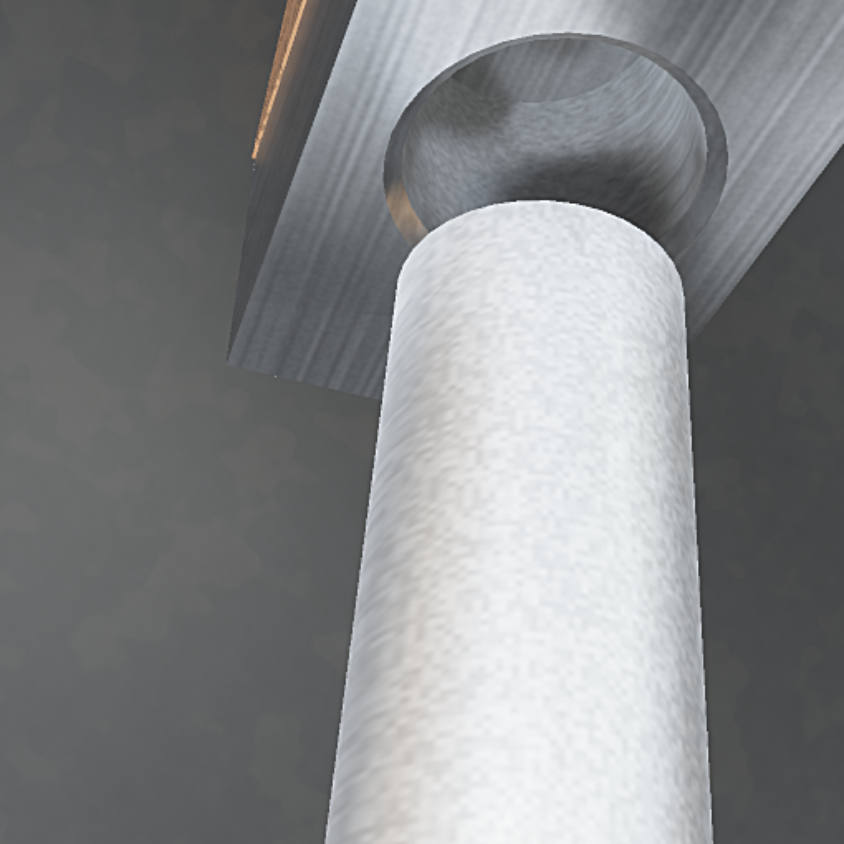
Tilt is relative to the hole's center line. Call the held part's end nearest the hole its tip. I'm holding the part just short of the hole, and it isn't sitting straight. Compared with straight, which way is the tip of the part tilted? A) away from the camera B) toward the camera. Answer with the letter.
B
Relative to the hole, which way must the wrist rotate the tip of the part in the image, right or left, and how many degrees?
Left, 5 degrees
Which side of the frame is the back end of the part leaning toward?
Left
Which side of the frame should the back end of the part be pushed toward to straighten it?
Right
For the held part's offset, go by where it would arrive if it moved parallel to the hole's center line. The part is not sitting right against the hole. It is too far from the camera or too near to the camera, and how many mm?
Too far from the camera, by 9 mm.
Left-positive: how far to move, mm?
-3 mm
